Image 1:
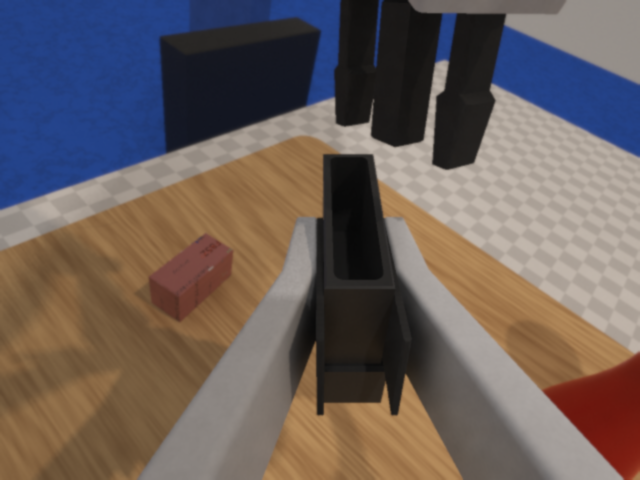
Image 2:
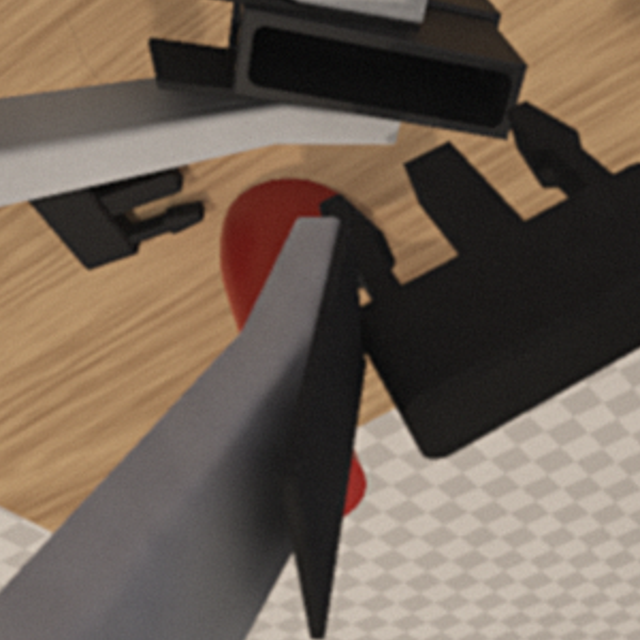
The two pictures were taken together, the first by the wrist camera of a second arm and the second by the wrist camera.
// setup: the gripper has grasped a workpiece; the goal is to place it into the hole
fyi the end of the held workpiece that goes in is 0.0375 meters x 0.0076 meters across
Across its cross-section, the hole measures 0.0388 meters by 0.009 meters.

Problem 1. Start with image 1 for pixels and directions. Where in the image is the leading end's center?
(396, 140)
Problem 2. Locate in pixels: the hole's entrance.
(353, 208)
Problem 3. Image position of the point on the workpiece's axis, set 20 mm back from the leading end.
(409, 30)
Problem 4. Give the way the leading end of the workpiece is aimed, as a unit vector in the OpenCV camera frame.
[-0.02, 0.86, 0.51]
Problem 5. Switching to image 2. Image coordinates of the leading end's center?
(432, 171)
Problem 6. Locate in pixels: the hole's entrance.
(384, 79)
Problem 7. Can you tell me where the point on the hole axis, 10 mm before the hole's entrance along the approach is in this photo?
(392, 102)
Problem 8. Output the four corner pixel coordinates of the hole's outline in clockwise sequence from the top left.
(254, 23), (515, 74), (500, 129), (245, 84)
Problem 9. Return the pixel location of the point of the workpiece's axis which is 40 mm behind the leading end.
(568, 329)
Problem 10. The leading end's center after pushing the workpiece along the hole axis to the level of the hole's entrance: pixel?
(420, 141)
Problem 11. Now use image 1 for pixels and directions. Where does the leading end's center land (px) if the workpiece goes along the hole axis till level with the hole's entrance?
(389, 187)
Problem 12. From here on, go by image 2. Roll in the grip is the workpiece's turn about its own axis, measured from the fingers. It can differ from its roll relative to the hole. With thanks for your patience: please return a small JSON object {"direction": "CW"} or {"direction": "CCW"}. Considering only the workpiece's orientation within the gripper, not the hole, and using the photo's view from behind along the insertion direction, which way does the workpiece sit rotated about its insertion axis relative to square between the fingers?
{"direction": "CCW"}
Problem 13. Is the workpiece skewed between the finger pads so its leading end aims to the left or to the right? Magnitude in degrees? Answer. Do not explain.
Left, 25°
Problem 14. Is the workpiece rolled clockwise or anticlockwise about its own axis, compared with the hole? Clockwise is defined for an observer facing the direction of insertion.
Anticlockwise
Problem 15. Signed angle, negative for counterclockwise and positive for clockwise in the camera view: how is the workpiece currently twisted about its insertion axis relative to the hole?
-32°
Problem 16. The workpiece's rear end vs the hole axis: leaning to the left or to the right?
Right
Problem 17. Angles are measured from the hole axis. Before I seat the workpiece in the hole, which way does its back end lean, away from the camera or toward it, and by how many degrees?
Away from the camera, by 8 degrees.
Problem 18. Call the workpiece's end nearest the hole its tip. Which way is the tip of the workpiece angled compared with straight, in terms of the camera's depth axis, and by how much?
Toward the camera, 8°
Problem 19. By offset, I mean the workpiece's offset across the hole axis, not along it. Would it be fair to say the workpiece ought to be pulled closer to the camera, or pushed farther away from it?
pulled
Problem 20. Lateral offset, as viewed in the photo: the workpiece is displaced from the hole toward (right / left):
Right
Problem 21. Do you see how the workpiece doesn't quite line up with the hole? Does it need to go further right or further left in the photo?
It needs to go further left.
